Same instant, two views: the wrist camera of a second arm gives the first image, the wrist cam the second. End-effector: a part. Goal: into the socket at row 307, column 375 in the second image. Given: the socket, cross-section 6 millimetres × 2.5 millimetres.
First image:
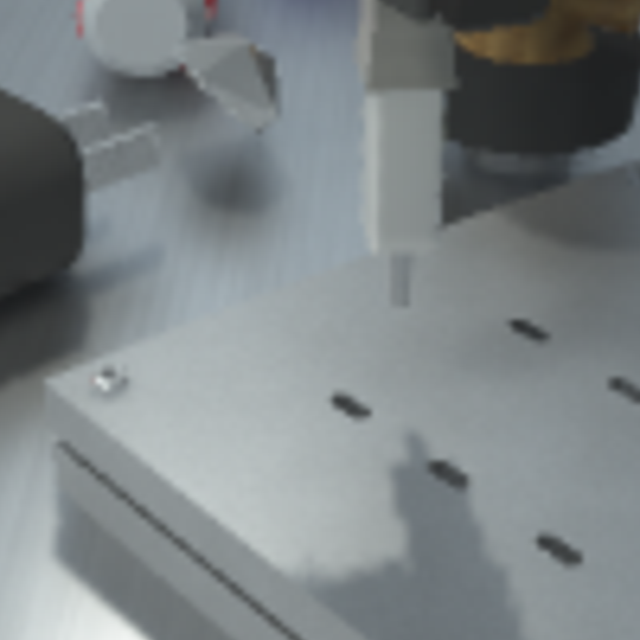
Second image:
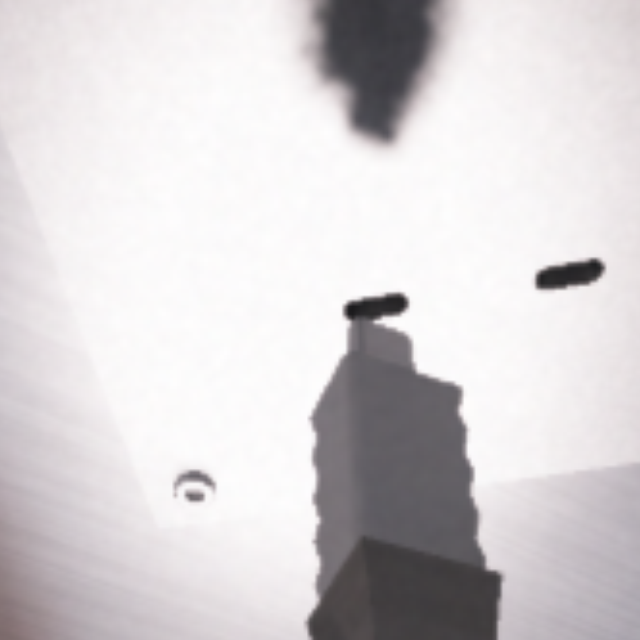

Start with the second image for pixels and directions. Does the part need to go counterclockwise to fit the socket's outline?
Yes
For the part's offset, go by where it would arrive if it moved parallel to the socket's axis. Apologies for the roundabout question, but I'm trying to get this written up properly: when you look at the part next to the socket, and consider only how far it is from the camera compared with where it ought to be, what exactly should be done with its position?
Move it farther from the camera
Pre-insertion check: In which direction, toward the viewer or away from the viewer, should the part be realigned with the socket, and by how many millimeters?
Away from the viewer, 6.4 mm
